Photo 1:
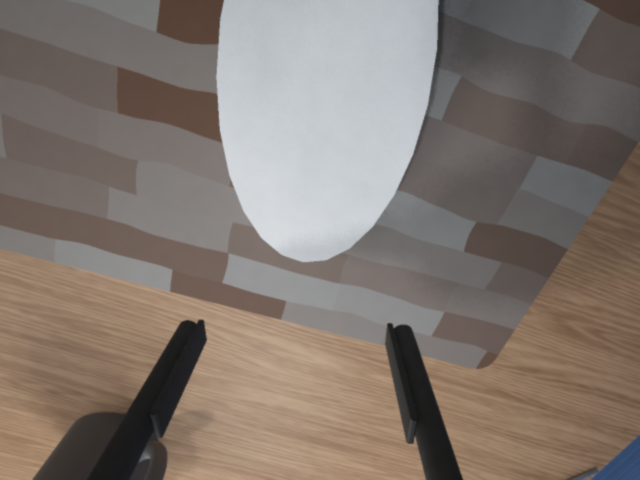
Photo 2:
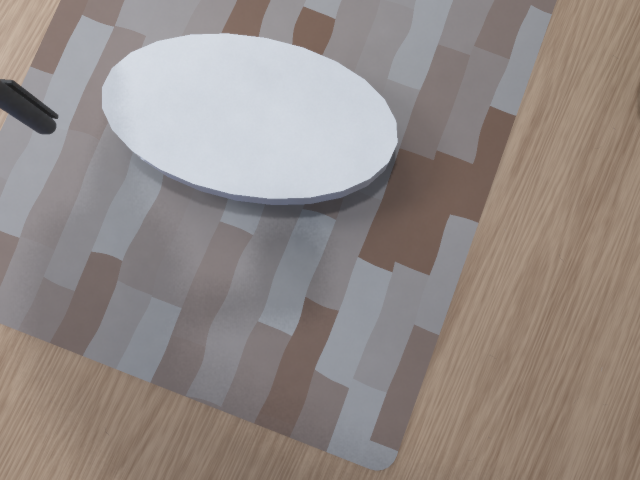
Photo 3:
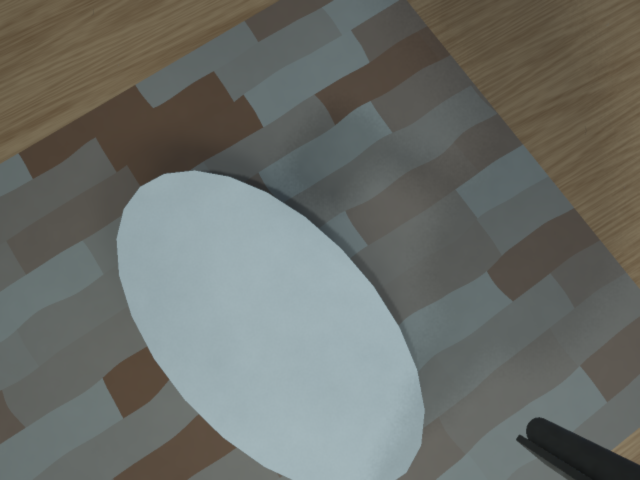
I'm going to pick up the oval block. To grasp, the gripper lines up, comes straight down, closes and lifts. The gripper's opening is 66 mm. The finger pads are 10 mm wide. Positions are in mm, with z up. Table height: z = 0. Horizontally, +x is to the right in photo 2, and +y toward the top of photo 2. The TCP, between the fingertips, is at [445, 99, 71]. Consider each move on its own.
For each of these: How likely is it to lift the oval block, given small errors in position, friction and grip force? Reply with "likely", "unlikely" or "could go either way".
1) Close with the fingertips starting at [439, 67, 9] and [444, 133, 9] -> unlikely
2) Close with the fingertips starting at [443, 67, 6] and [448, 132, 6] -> unlikely
